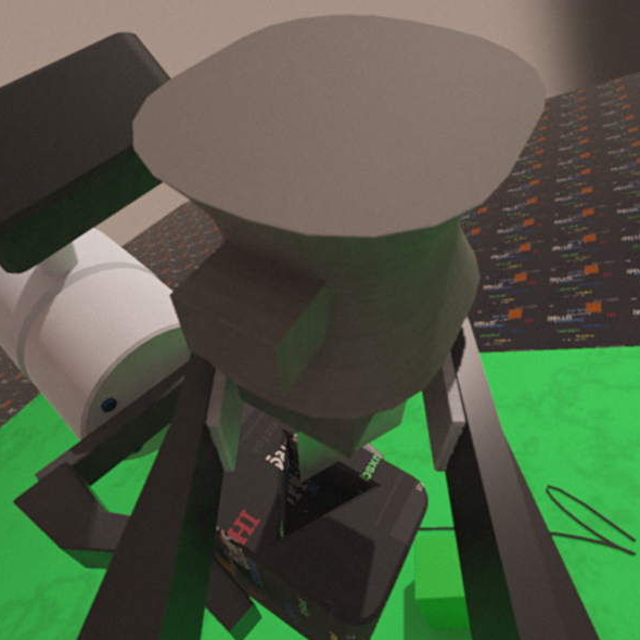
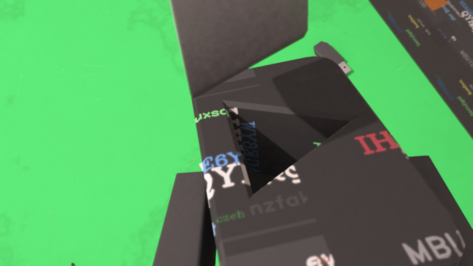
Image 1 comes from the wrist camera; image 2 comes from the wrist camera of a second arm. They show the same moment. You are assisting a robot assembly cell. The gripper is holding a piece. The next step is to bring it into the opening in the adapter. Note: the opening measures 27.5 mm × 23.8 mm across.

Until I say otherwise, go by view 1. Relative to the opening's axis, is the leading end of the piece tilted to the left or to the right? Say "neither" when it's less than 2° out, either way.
neither
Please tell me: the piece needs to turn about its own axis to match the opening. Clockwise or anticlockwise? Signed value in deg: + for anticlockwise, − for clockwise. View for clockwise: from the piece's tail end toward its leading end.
-2
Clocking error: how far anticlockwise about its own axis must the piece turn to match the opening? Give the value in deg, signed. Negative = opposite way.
-2
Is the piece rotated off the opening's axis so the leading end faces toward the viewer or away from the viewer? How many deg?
2° away
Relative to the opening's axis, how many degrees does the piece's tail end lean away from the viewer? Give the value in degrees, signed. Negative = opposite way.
-2
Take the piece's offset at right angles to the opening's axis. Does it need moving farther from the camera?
No.
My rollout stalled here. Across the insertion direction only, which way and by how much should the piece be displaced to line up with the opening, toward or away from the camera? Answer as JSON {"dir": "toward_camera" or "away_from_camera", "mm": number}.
{"dir": "toward_camera", "mm": 5}
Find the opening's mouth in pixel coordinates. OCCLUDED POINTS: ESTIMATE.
(312, 484)
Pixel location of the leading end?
(335, 427)
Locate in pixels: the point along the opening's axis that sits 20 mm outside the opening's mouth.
(310, 448)
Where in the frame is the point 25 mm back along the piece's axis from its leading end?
(337, 368)
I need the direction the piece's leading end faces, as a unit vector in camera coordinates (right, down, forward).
[-0.01, 0.65, 0.76]
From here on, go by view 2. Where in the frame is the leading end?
(225, 52)
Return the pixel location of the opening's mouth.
(276, 133)
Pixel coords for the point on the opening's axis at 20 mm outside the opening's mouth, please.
(269, 45)
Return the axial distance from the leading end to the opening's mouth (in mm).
19
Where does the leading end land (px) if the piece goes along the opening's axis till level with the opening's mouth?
(238, 135)
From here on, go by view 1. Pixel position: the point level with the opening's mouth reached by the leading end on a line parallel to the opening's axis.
(333, 463)
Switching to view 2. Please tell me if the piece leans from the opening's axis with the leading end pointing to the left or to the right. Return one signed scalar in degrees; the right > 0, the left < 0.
-1
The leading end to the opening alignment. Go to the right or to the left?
right
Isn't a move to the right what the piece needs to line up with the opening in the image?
Yes
